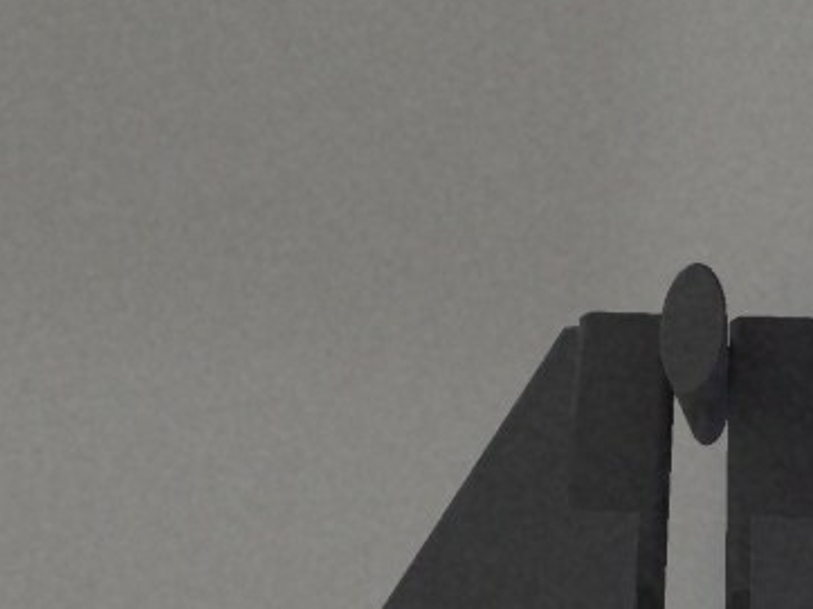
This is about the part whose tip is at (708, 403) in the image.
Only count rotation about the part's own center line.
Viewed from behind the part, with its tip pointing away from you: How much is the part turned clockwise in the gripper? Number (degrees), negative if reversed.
4

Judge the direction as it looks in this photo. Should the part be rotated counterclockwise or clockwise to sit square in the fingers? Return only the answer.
counterclockwise

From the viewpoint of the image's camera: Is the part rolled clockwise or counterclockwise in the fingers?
clockwise
